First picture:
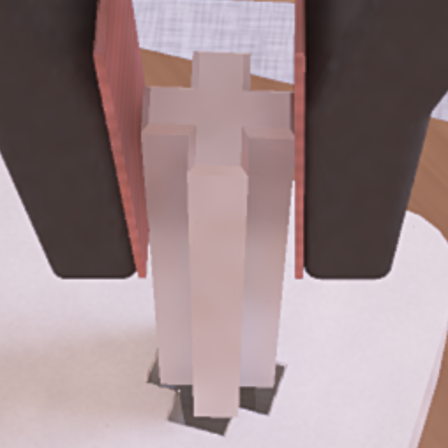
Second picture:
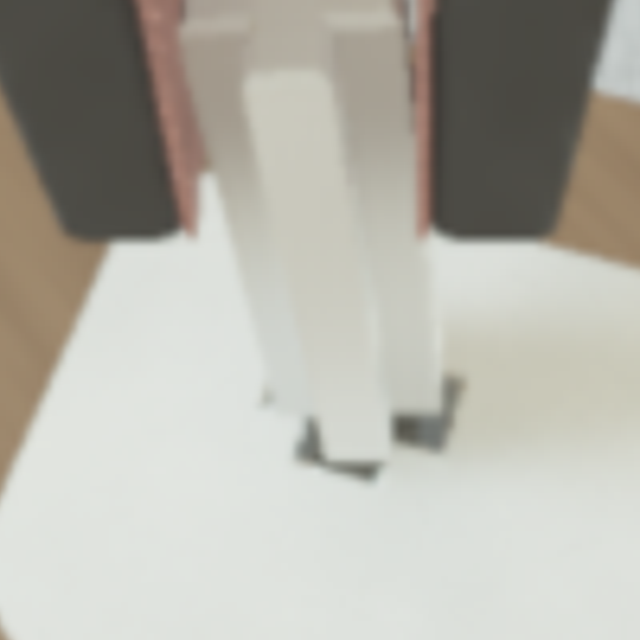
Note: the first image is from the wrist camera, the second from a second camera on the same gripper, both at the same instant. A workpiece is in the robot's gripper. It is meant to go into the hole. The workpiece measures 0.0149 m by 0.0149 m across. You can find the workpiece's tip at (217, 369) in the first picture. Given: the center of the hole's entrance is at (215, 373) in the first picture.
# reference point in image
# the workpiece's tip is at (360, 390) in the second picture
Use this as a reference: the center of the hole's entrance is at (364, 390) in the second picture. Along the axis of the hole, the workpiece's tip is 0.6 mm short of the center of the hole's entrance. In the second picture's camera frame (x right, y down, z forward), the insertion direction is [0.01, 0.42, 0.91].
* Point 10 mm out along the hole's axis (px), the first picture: (211, 335)
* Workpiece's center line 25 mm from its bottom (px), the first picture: (218, 268)
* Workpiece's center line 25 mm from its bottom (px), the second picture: (333, 235)
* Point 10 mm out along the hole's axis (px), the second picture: (361, 335)
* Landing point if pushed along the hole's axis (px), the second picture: (361, 393)
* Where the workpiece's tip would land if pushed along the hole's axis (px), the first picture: (217, 371)
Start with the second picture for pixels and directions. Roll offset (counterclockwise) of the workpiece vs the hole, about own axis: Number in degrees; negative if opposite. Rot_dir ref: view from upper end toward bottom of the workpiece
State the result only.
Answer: 17.0
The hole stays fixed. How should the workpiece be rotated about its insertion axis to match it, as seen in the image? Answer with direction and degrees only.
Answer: clockwise 17.0 degrees
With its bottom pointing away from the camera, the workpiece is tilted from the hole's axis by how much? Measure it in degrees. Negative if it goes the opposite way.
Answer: -1.1
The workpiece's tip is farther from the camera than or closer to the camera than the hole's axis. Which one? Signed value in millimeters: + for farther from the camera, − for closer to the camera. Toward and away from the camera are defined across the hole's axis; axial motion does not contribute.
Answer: -0.3
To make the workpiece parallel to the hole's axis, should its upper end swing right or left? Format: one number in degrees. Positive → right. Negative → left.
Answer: 3.3
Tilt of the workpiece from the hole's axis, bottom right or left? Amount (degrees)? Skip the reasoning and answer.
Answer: 3.3° right
